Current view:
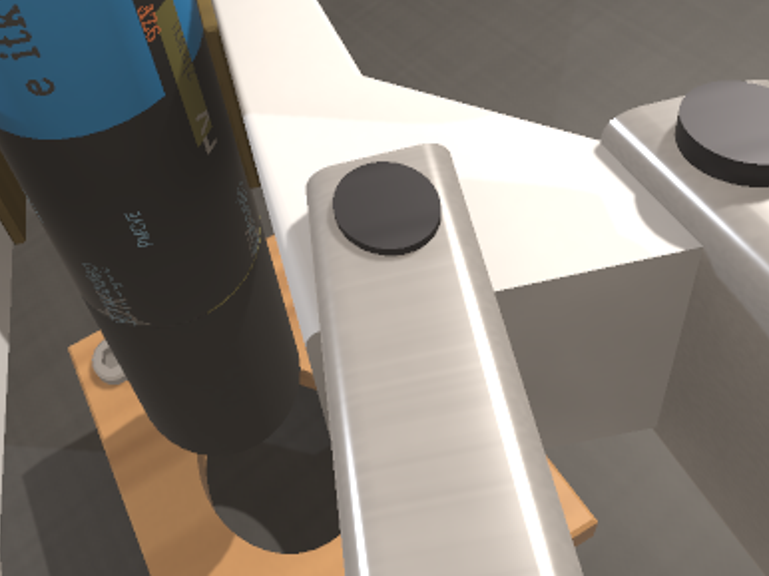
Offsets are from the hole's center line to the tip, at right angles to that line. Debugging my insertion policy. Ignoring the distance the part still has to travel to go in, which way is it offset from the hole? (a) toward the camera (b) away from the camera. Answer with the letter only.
b
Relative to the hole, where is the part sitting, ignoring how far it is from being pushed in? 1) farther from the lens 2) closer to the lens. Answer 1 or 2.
1
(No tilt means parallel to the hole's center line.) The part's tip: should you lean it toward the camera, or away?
away
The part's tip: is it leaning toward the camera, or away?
toward
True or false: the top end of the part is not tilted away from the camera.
False
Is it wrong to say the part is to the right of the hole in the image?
Yes
